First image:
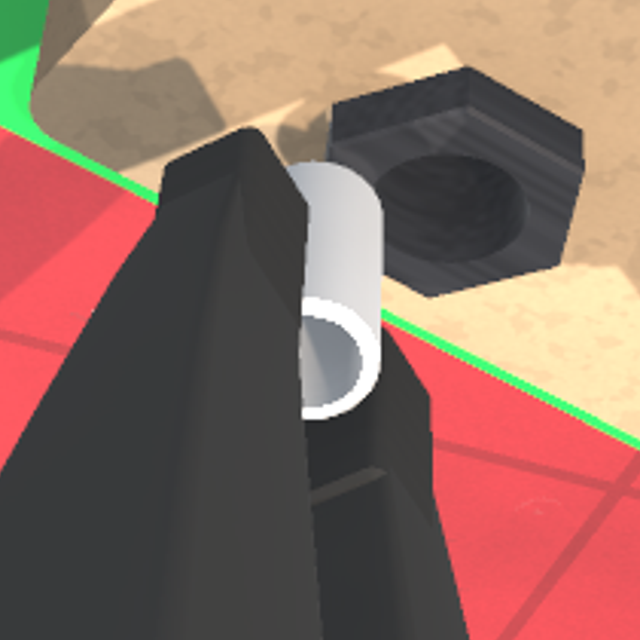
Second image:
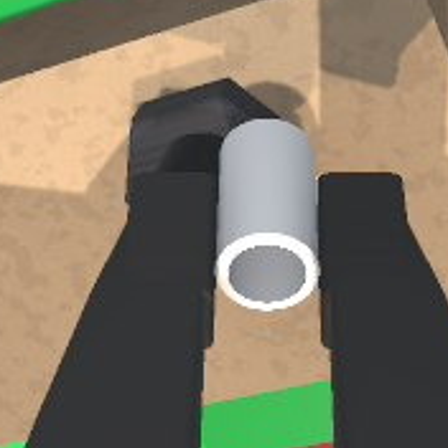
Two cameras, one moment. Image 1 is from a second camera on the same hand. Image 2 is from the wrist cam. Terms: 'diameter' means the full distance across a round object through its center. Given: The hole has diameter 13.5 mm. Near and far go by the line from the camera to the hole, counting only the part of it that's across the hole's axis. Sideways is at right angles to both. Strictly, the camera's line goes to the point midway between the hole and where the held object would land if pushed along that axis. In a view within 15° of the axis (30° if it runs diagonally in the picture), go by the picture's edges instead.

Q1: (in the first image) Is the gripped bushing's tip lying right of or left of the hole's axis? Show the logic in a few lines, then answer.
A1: Tip at (316, 219), hole at (447, 209)
Gap along the axis ≈ 4.8 mm
Pushed straight in, it lands at (319, 175)
Its miss has a component of 129.5 px left
Scale that way ≈ 12.02 px/mm
Offset = 129.5 / 12.02 = 10.8 mm
=> Left

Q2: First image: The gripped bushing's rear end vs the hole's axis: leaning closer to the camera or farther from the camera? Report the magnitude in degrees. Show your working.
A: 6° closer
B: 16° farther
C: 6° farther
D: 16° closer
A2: If it were straight, the gripped bushing would be seen about 48° from end-on
It's seen about 32° from end-on
Its rear end leans 48 - 32 = 16° closer to the camera, so its tip points farther from the camera
=> D

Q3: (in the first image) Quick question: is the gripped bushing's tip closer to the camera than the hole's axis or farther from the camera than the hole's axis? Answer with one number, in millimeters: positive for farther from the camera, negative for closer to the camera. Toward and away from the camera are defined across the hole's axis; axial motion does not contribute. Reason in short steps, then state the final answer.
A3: The first image: tip at (316, 219), hole at (447, 209)
The second image: tip at (267, 155), hole at (208, 181)
Let g be the gap along the axis, d the offset away from the first image's camera, and s the offset to the right in the first image
s ≈ -10.8 mm
In the first image it looks 1.0 mm out along the axis: 0.74 g + 0.67 d + 0.03 s = 1.0
In the second image it looks 4.5 mm across the axis (right is positive): -1.0 d - 0.09 s = 4.5
Solving: g = 5.0 mm, d = -3.5 mm
=> -3.5

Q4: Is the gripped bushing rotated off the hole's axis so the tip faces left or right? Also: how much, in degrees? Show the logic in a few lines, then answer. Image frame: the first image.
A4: Tip at (316, 219)
10 mm back along its center line: (311, 287)
If it were straight, that would be at (309, 315)
The difference has a component of 1.7 px right
At about 12.86 px/mm, that's 1.7 / 12.86 = 0.1 mm
Its rear end leans asin(0.1 / 10) = 1° that way, so its tip points left
=> 1° left
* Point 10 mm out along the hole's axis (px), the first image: (446, 302)
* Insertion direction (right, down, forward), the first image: [0.05, -0.69, 0.72]
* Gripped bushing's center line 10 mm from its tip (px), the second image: (267, 212)
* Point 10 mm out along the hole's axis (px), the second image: (184, 224)
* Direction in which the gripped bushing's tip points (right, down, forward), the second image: [0.00, -0.54, 0.84]
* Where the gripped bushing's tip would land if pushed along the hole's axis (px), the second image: (276, 136)

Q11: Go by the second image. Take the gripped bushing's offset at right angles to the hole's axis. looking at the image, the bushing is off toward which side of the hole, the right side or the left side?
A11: the right side
